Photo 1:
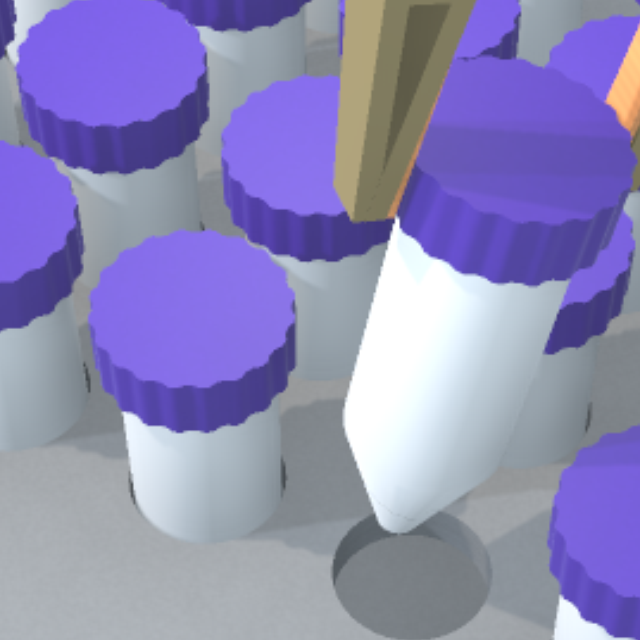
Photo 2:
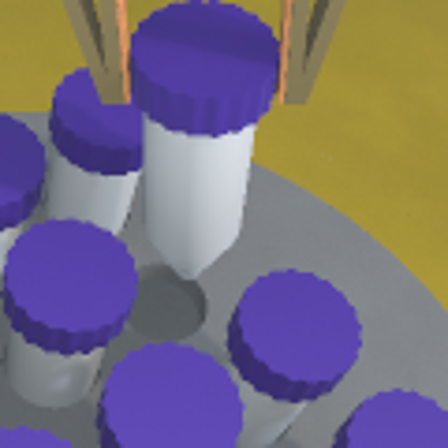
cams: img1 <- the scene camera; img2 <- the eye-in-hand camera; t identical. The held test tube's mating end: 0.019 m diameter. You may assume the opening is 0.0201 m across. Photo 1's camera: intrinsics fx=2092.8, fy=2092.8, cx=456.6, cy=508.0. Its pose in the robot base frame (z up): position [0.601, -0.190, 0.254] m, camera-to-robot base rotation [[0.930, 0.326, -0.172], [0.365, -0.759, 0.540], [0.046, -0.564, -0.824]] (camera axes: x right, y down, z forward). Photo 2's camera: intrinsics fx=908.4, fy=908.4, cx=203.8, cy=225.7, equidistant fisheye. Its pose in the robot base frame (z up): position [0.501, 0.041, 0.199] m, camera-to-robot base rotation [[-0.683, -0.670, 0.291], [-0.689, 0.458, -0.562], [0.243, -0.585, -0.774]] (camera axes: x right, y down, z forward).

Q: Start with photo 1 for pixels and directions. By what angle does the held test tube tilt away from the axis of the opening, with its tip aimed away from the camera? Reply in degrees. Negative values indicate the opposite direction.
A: -4
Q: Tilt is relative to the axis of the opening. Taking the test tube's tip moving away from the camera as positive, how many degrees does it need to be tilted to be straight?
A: 4°
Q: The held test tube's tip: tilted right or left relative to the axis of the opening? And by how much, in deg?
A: 10° left
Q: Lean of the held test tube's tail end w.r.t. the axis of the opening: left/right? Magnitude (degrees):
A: 10° right
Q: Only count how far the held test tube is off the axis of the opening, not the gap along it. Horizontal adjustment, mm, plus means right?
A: 2.2 mm
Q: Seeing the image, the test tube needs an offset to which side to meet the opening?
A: The right
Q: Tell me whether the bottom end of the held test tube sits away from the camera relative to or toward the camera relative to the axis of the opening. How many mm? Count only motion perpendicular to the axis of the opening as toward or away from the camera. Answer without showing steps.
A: 0.9 mm toward
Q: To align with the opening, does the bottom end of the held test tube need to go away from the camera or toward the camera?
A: away
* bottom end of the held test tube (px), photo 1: (396, 517)
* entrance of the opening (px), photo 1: (412, 572)
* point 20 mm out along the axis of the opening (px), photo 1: (416, 479)
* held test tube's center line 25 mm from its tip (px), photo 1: (440, 381)
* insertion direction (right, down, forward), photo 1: [-0.05, 0.56, 0.82]
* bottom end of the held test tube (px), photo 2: (187, 270)
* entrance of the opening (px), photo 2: (163, 301)
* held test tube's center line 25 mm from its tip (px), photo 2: (193, 193)
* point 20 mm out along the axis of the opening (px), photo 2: (183, 250)
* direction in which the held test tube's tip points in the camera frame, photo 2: [-0.06, 0.61, 0.79]
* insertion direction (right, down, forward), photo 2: [-0.24, 0.58, 0.77]
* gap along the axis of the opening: 13.3 mm
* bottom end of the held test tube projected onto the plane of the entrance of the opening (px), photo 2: (173, 303)
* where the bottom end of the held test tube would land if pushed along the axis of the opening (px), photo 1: (394, 577)
